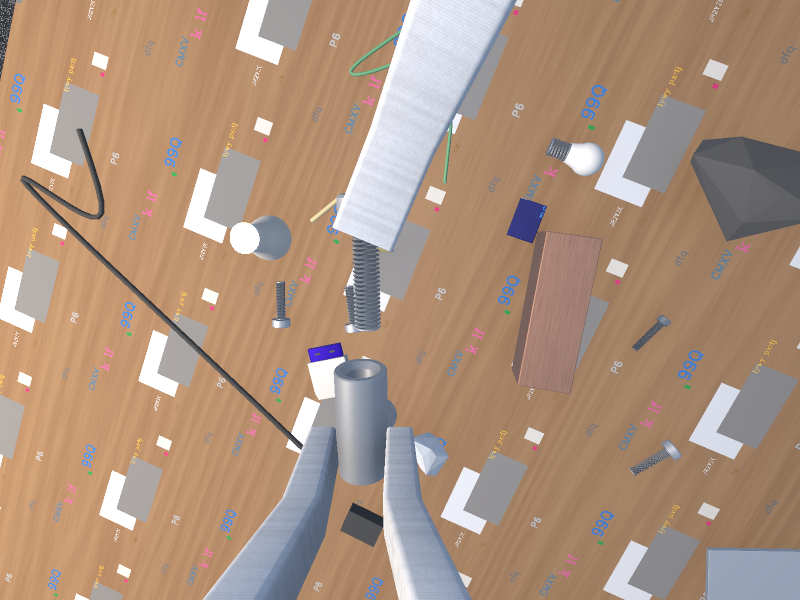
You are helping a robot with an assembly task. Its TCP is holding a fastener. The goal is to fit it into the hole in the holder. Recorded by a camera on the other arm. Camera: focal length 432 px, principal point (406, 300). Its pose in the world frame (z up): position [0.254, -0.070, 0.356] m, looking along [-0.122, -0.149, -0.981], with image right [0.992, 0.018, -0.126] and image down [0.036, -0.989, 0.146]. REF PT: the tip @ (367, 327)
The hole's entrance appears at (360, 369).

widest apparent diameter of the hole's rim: 28 px
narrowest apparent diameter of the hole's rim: 12 px
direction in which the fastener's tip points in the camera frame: [0.00, 0.96, 0.29]
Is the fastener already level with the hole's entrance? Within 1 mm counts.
no
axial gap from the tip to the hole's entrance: 11.8 mm
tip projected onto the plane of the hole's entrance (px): (368, 363)
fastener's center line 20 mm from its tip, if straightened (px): (366, 261)
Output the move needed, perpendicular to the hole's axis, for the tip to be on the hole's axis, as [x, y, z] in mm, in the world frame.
[-1.6, -0.6, 4.1]
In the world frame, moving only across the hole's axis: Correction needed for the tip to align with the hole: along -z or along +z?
+z
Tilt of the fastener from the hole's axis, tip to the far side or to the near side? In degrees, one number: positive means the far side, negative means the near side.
0
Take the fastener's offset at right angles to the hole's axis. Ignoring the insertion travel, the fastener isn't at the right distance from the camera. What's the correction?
Bring it closer to the camera.
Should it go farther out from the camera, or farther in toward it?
Farther in toward the camera, 3.6 mm.
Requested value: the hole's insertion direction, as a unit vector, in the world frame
[0.00, -0.99, -0.14]
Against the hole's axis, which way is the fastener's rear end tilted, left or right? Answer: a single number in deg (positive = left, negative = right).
0
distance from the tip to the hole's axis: 4.4 mm
